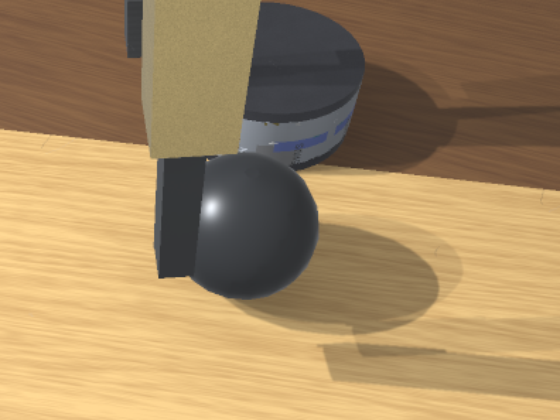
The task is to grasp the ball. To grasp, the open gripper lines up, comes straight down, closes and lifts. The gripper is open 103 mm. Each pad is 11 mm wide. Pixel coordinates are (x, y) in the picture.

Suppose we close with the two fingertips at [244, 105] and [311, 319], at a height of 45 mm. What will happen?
It slips out of the fingers as they lift.
